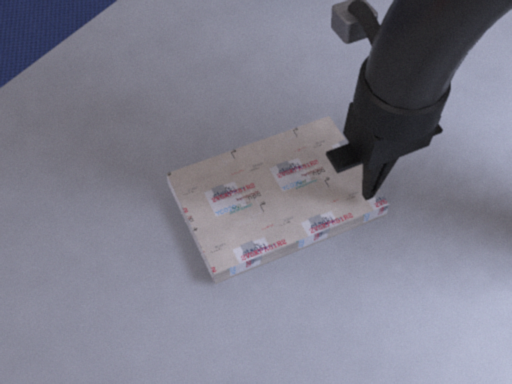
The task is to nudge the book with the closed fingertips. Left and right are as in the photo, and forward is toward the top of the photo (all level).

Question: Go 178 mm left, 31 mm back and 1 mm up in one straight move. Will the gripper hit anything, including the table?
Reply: No
